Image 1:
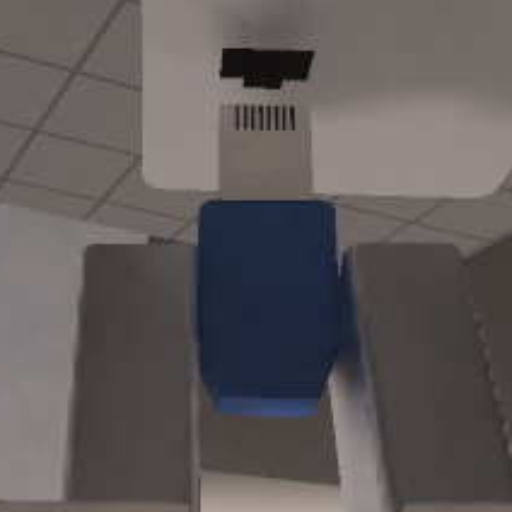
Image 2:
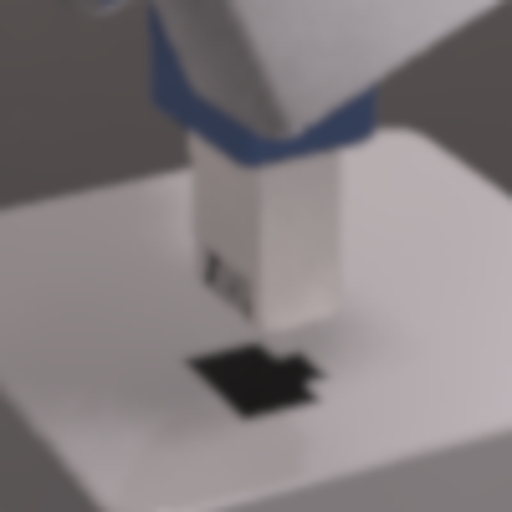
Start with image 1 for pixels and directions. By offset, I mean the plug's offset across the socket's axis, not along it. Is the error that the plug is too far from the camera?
Yes
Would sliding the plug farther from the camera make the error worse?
Yes
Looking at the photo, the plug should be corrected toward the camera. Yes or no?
Yes
